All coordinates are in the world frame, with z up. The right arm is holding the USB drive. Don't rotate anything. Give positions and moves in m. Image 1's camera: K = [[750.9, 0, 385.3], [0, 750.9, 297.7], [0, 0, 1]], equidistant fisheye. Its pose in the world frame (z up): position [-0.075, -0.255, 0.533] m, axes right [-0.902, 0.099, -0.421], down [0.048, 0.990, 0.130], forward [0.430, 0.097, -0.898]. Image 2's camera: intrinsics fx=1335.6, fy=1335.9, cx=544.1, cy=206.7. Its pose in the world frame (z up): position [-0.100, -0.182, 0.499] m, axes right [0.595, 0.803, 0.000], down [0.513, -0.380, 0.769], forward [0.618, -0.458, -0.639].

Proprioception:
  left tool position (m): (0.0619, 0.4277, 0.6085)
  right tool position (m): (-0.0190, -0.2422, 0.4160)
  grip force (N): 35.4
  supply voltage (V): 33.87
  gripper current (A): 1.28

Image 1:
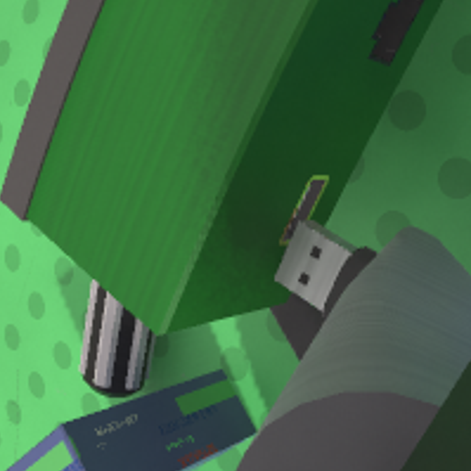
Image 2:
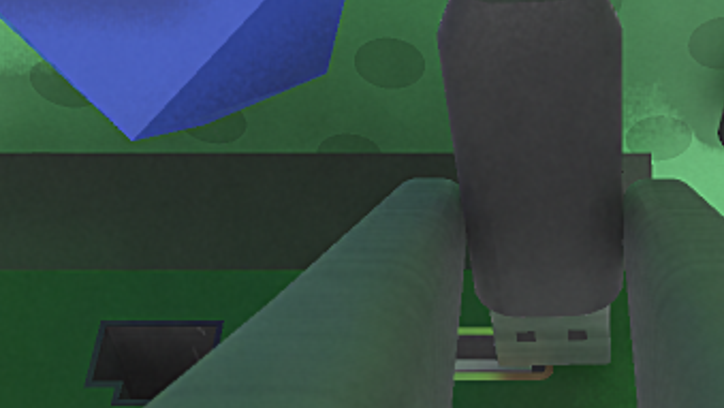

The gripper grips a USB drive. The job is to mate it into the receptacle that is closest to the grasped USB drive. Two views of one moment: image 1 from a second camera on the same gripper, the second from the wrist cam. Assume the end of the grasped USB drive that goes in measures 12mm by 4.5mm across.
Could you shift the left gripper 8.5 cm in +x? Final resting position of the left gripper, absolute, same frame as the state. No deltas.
(0.1469, 0.4277, 0.6085)
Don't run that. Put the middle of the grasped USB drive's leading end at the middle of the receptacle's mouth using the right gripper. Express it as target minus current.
(-0.0032, -0.0066, -0.0003)
